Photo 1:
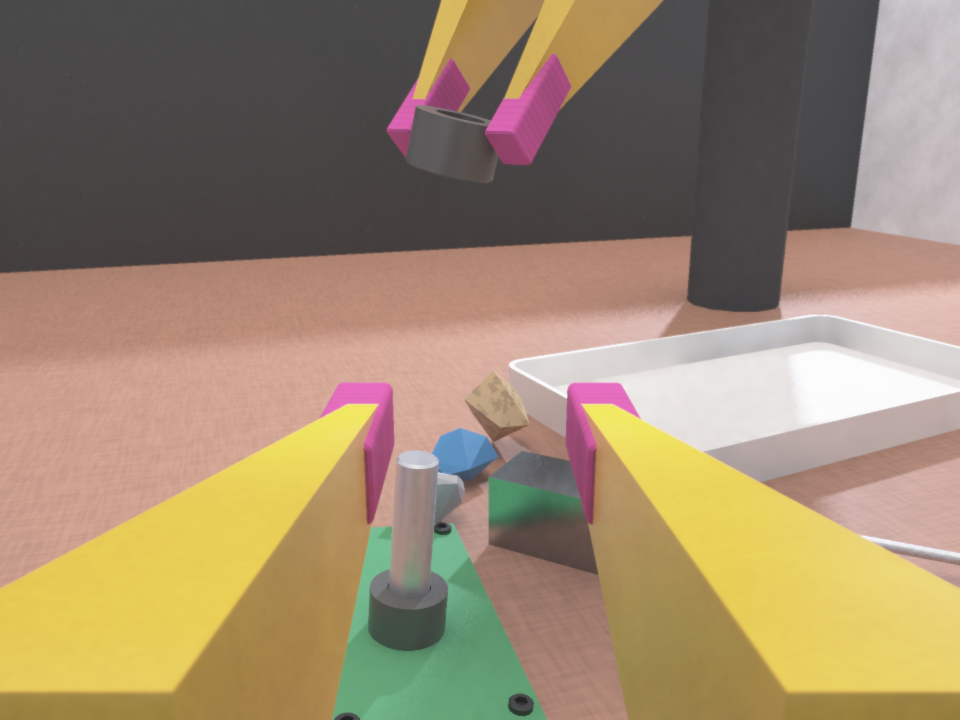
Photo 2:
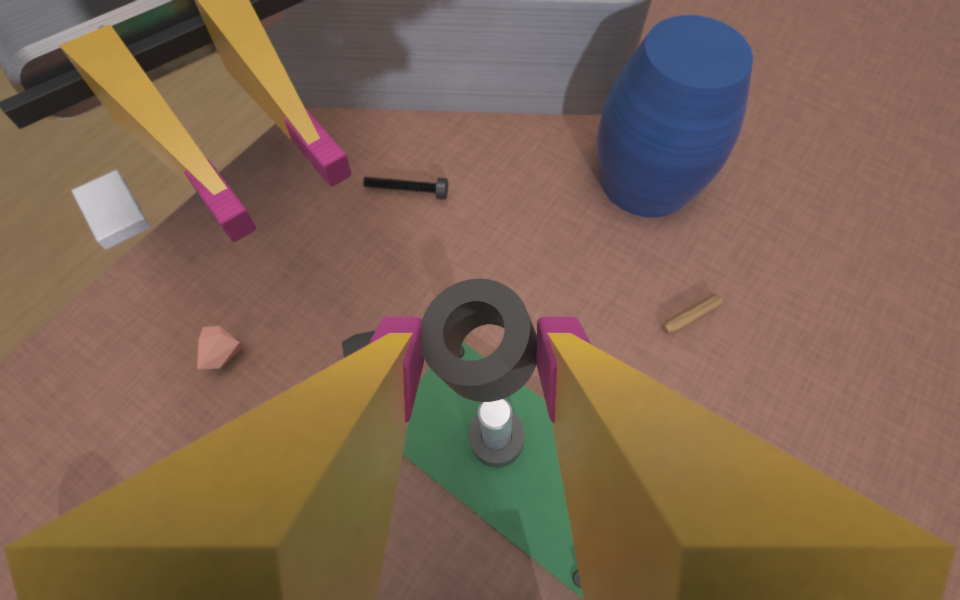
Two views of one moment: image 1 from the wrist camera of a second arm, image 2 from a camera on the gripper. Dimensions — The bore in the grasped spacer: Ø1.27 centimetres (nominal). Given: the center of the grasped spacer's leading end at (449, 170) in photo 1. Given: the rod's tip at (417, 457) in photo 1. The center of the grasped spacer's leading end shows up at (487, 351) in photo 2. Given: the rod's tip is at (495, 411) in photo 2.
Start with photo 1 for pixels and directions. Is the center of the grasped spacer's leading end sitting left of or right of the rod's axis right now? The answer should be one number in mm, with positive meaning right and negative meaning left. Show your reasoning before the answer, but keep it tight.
Leading end at (449, 170), rod at (417, 457)
Gap along the axis ≈ 77.9 mm
Pushed straight on, it lands at (429, 454)
Its miss has a component of 11.7 px right
Scale that way ≈ 3.59 px/mm
Offset = 11.7 / 3.59 = 3.3 mm
Final answer: 3.3
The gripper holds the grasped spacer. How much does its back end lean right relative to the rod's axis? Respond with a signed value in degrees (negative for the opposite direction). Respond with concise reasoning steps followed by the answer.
Leading end at (449, 170)
10 mm back along its center line: (457, 130)
If it were straight, that would be at (452, 129)
The difference has a component of 5.7 px right
At about 3.99 px/mm, that's 5.7 / 3.99 = 1.4 mm
Its back end leans asin(1.4 / 10) = 8° that way, so its leading end points left
Final answer: 8
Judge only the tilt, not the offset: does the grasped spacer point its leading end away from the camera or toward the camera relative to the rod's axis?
Away
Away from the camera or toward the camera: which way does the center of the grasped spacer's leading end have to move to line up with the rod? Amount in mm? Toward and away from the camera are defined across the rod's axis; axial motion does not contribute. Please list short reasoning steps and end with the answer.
Photo 1: leading end at (449, 170), rod at (417, 457)
Photo 2: leading end at (487, 351), rod at (495, 411)
Let g be the gap along the axis, d the offset away from photo 1's camera, and s the offset to the right in photo 1
s ≈ 3.2 mm
In photo 1 it looks 73.1 mm out along the axis: 0.92 g + 0.38 d = 73.1
In photo 2 it looks 13.1 mm out along the axis: 0.22 g - 0.77 d - 0.59 s = 13.1
Solving: g = 78.3 mm, d = 2.9 mm
Final answer: Toward, 2.9 mm
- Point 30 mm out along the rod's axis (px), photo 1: (424, 353)
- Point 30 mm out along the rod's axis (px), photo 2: (493, 389)
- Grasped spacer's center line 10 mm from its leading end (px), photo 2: (477, 336)
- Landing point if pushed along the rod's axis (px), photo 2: (493, 424)
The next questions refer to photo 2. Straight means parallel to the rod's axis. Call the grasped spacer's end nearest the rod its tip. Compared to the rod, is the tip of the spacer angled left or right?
Right.
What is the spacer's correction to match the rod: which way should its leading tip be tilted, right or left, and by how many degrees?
Left, 11 degrees
